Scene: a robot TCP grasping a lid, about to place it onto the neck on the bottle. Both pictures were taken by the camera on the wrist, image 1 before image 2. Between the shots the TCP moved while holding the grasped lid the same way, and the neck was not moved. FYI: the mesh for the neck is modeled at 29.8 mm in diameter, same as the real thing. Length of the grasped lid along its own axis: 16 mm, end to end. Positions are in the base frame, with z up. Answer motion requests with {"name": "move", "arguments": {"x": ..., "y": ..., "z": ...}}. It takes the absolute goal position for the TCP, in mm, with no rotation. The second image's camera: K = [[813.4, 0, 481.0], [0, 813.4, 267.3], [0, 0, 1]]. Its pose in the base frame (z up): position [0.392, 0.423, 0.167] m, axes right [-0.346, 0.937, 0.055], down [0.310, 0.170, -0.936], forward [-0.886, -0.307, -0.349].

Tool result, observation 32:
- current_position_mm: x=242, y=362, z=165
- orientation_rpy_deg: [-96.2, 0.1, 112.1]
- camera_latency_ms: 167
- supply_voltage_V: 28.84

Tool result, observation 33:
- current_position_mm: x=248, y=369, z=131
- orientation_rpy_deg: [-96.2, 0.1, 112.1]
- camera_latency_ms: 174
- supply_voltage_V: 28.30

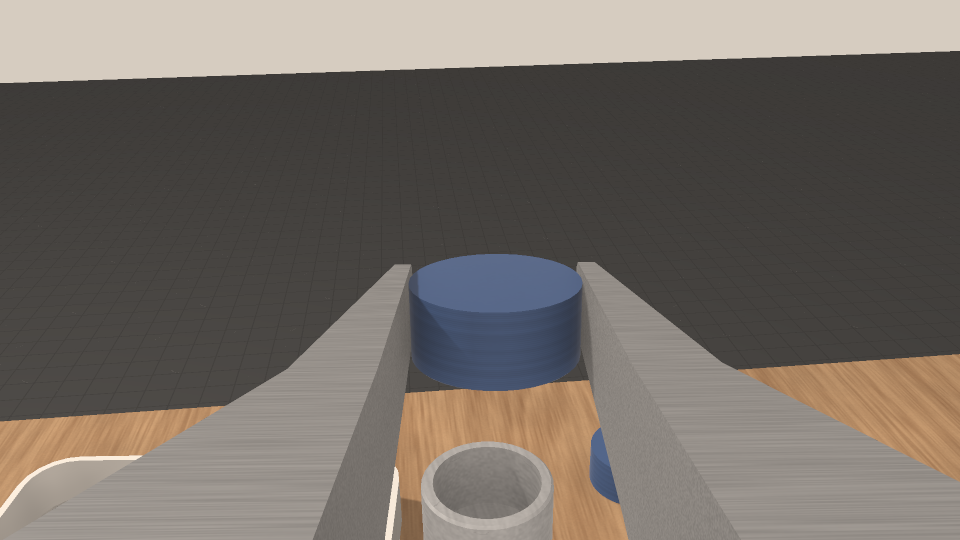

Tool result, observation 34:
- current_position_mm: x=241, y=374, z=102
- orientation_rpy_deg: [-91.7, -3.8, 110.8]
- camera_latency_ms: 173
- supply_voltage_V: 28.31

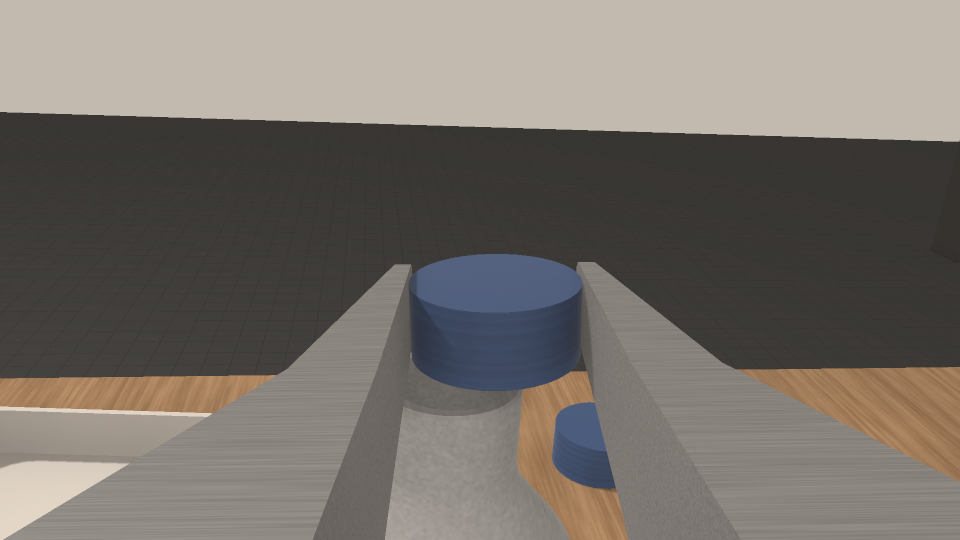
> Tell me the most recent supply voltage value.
28.31 V
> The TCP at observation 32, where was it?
x=242, y=362, z=165
